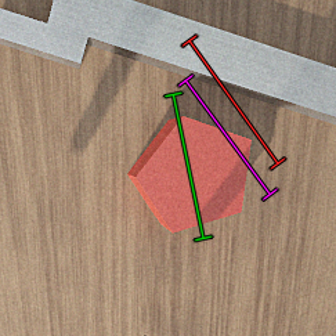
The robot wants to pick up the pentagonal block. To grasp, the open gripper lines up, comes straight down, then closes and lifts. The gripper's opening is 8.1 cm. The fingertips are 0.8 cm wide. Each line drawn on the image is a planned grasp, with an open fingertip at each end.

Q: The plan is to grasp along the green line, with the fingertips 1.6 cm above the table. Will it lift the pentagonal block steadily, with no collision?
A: Yes
